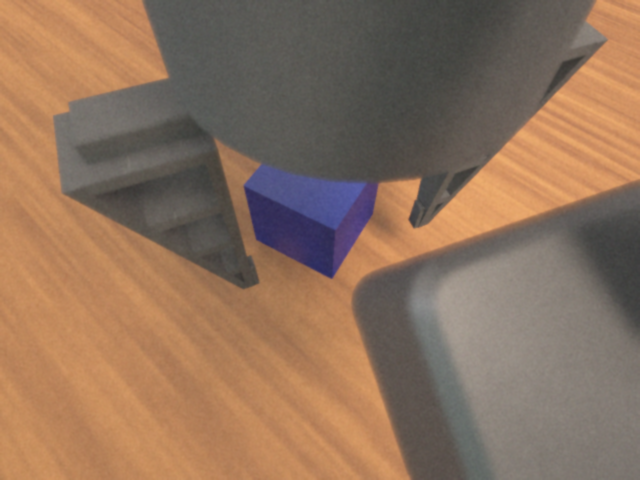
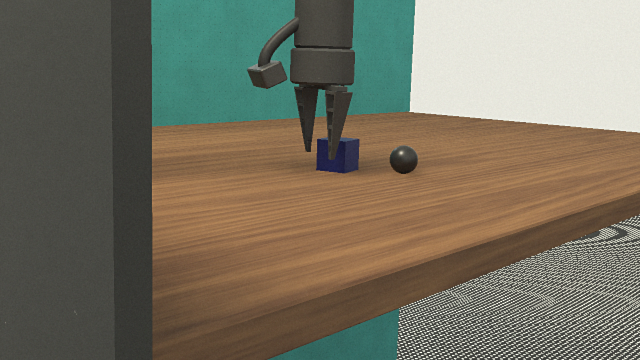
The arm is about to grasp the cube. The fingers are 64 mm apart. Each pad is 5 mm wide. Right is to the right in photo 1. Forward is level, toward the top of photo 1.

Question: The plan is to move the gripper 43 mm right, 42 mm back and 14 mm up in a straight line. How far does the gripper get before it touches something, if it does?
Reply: All the way
